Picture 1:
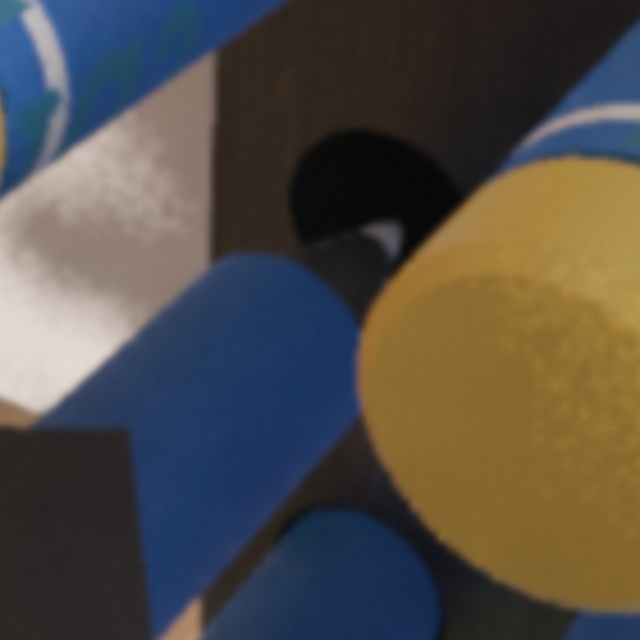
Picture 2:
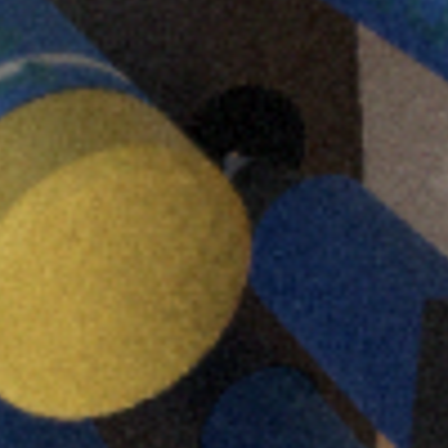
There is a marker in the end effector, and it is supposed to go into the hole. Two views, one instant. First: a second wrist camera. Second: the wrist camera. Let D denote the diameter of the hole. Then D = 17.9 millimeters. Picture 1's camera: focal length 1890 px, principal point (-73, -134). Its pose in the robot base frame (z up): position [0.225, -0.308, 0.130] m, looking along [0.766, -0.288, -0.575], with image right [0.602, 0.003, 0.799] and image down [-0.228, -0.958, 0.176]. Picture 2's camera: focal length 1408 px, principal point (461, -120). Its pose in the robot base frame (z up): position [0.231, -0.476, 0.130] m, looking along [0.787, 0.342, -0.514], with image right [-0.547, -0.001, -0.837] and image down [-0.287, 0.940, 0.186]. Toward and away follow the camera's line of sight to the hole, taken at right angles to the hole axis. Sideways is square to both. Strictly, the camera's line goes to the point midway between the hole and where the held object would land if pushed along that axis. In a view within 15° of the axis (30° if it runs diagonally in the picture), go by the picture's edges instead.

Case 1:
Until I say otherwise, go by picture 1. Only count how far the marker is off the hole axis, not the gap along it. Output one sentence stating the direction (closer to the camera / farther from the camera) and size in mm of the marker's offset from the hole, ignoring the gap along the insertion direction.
The marker is 0.9 mm closer to the camera.
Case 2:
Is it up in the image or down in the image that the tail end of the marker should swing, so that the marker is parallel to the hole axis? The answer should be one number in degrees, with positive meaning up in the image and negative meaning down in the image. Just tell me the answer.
0
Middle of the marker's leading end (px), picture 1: (392, 230)
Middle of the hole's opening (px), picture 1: (379, 222)
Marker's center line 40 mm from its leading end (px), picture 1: (163, 459)
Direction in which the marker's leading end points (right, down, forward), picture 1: [0.60, -0.27, 0.75]
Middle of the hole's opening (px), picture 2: (239, 154)
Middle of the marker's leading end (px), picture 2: (230, 160)
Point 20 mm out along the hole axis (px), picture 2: (316, 227)
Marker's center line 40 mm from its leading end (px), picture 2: (399, 325)
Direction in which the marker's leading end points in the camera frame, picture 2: [-0.55, -0.24, 0.80]
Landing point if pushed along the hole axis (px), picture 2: (228, 158)
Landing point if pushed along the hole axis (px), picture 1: (395, 227)
